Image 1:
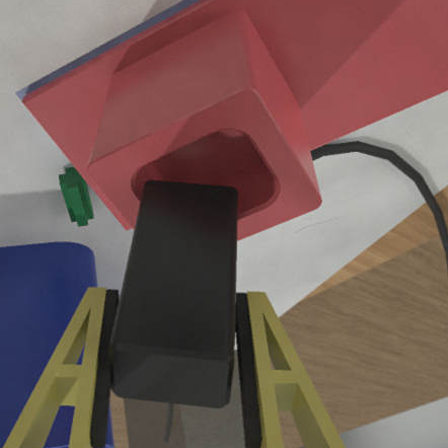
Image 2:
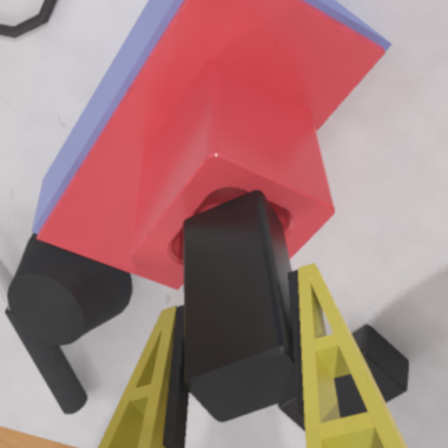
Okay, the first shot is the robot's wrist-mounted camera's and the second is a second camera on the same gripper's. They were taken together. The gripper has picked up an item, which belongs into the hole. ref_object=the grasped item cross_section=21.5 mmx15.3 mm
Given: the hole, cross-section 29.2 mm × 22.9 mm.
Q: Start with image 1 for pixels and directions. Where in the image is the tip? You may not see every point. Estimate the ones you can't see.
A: x=190, y=206
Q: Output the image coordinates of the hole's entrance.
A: x=205, y=186
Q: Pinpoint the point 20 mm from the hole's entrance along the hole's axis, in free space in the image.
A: x=205, y=247
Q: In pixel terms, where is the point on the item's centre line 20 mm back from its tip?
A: x=182, y=270
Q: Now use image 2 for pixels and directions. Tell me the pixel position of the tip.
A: x=233, y=222
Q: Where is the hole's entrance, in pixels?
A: x=230, y=237
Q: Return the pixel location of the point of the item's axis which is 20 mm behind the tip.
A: x=239, y=284
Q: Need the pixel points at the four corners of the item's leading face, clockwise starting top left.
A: x=184, y=219, x=257, y=188, x=280, y=225, x=209, y=254
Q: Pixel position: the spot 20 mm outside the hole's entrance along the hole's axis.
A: x=233, y=302
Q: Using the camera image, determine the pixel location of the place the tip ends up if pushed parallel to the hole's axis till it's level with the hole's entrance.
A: x=232, y=220
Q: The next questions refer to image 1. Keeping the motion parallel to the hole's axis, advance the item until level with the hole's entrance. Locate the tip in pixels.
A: x=190, y=203
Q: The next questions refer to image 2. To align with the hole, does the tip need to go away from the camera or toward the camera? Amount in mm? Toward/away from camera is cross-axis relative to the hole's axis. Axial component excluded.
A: 6.0 mm away
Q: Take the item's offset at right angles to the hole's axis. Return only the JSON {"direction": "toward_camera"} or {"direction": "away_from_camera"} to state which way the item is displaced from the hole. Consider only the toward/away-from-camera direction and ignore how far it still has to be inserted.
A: {"direction": "toward_camera"}
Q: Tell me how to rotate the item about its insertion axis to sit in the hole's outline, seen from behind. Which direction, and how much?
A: Counterclockwise, 32 degrees
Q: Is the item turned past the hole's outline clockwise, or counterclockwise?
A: clockwise
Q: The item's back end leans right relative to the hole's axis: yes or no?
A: Yes
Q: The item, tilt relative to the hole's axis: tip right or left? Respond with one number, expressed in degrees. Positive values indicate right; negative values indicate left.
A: -2
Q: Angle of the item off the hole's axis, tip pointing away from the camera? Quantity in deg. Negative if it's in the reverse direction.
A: 3
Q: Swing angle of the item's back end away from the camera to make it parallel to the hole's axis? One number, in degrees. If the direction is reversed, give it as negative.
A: 3
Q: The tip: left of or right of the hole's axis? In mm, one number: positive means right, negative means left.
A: 0.9
